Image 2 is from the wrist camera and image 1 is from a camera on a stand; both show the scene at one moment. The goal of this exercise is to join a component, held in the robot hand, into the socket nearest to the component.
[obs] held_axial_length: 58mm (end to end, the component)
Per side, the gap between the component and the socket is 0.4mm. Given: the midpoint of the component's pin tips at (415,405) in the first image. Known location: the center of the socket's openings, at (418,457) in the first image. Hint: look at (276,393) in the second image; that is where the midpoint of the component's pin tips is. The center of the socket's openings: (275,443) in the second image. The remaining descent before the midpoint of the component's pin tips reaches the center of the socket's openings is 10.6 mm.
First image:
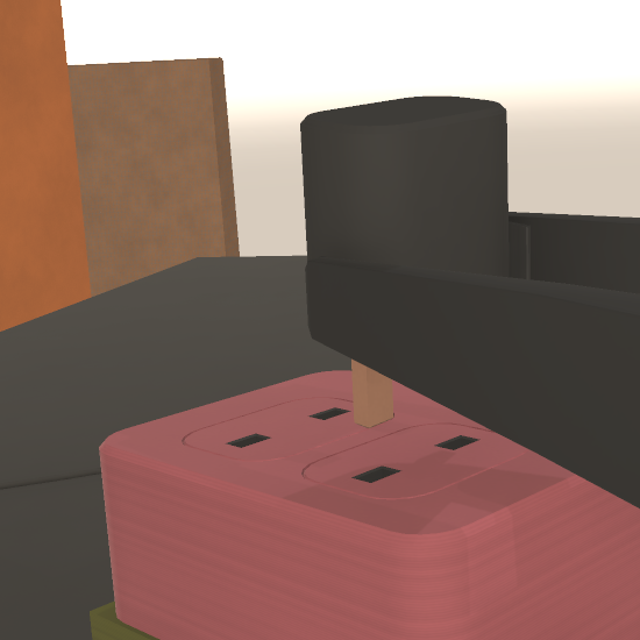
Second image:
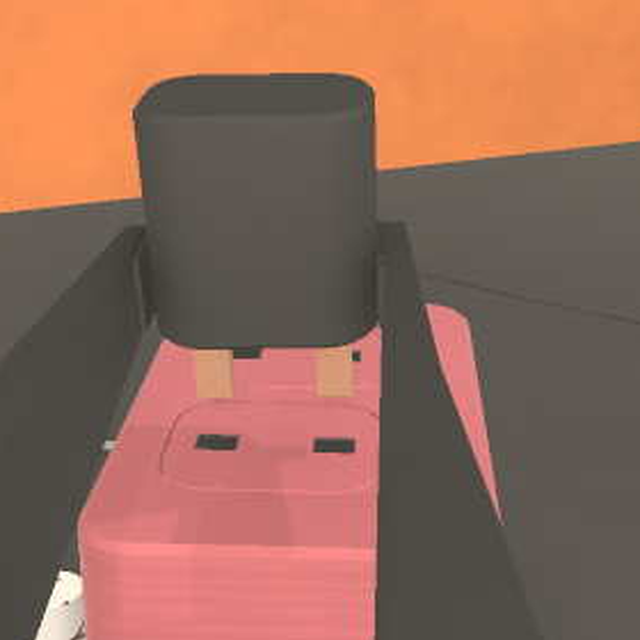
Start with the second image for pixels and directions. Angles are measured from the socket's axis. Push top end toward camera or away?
away
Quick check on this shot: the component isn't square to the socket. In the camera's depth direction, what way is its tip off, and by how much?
Away from the camera, 5°
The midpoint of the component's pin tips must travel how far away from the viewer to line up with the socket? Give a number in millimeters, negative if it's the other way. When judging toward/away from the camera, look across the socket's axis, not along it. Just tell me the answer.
+0.2
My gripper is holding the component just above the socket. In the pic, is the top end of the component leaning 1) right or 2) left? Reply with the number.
2
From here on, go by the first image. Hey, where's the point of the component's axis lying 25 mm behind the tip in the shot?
(411,281)
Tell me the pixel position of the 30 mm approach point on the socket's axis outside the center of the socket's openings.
(408,307)
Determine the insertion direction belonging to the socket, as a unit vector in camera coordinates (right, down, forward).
[0.05, 0.99, 0.14]
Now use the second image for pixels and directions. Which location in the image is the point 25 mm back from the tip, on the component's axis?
(268,272)
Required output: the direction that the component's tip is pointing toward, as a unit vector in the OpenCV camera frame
[0.01, 0.91, 0.42]
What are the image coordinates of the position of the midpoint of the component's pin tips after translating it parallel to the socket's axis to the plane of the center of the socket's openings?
(276,444)
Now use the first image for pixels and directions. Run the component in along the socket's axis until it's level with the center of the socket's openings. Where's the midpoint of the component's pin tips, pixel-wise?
(419,457)
